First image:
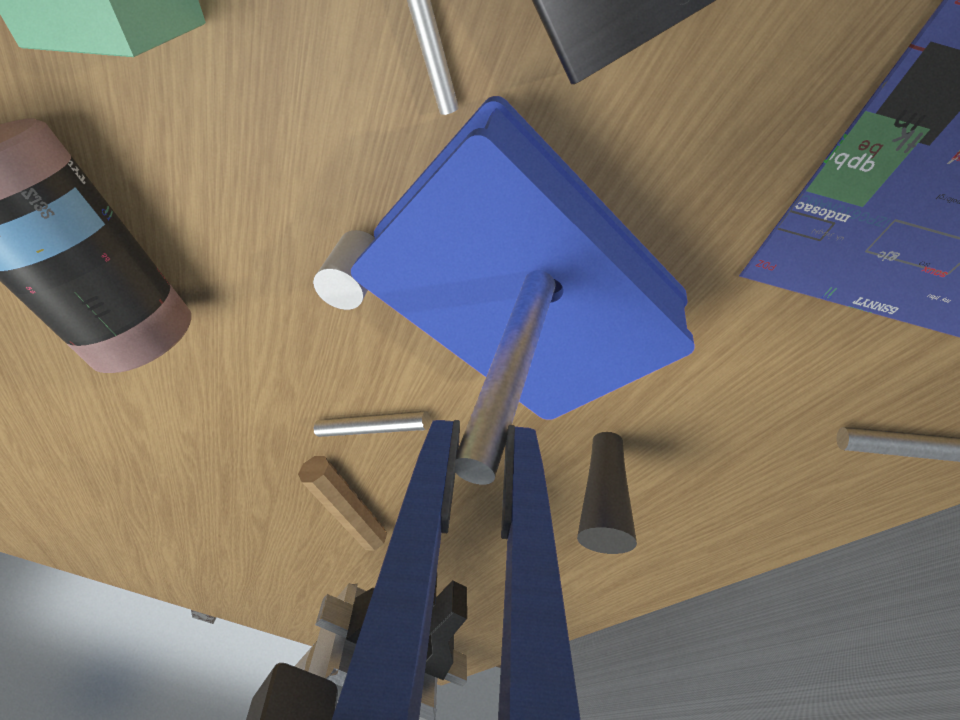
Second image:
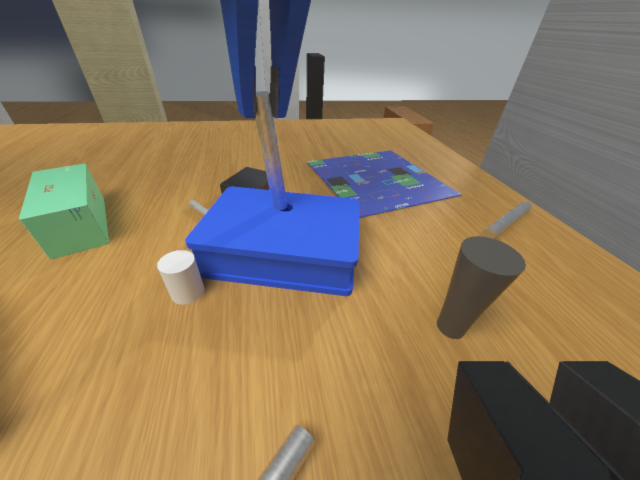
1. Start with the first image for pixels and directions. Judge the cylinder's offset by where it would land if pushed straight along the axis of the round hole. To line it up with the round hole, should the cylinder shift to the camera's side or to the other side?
the other side
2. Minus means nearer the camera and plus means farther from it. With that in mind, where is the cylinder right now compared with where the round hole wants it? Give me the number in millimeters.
-3 mm
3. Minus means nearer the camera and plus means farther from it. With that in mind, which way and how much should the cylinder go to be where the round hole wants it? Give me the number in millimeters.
+3 mm
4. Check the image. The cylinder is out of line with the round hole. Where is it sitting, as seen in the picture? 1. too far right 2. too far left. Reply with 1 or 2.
2
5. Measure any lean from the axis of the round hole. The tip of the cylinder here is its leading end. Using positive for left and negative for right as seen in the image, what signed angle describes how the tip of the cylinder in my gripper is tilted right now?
-6°
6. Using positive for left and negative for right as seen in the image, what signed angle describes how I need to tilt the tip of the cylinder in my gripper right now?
6°
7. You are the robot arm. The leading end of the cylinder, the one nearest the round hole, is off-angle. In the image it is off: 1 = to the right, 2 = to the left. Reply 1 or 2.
1
